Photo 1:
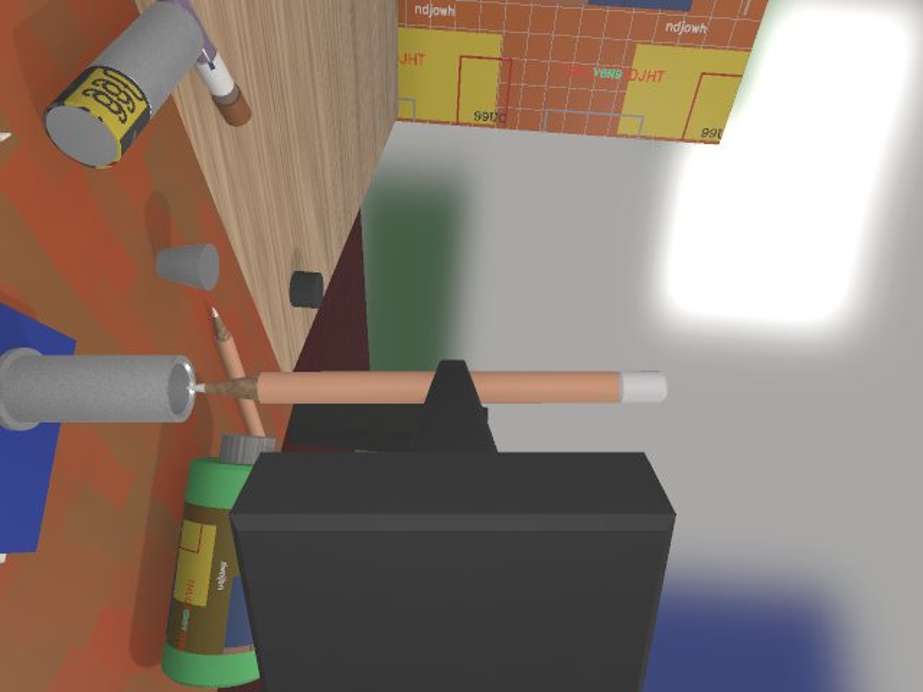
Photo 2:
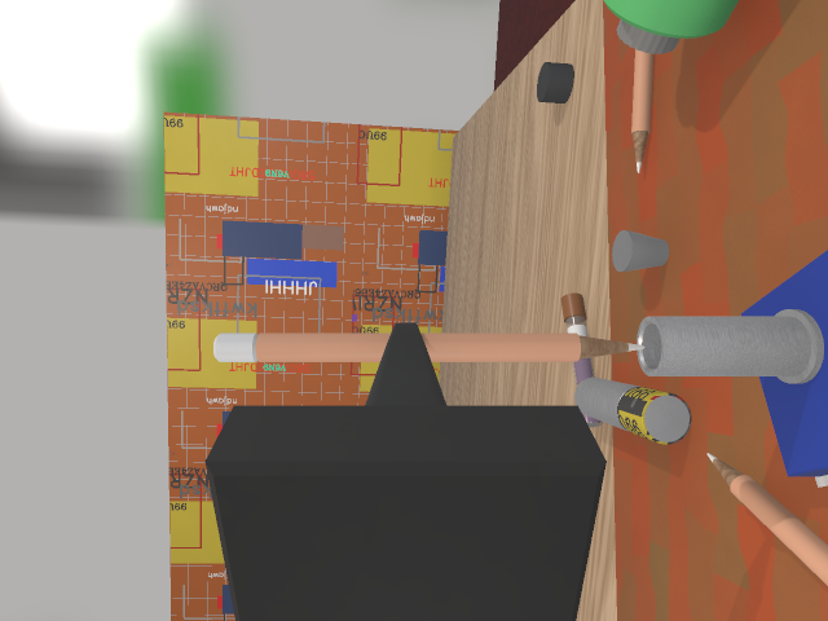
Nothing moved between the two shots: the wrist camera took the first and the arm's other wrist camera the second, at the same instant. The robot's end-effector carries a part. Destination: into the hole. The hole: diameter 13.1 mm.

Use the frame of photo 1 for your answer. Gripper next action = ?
It's lined up and straight, so slide it straight in.
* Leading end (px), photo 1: (187, 387)
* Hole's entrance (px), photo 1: (181, 389)
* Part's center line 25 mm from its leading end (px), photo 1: (285, 387)
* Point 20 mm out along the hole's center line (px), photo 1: (259, 389)
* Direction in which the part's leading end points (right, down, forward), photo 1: [-1.00, 0.00, 0.00]
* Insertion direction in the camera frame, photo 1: [-1.00, 0.00, 0.00]
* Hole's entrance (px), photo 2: (649, 346)
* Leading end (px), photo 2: (644, 347)
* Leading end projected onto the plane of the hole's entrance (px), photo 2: (649, 347)
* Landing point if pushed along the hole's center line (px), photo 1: (181, 387)
